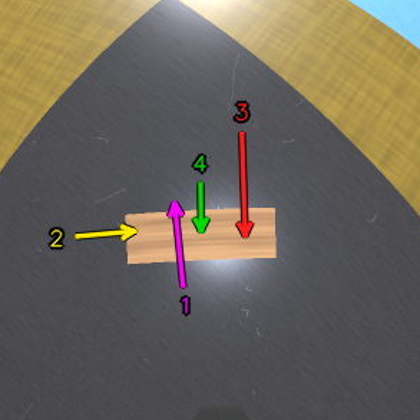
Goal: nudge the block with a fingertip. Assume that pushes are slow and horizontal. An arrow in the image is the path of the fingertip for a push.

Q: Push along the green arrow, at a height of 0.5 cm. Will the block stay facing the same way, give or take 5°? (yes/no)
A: yes

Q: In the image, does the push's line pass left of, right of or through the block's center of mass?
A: Through it

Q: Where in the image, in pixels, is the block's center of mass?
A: (200, 235)

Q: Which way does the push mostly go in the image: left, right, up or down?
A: down

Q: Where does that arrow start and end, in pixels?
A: From (200, 183) to (201, 230)
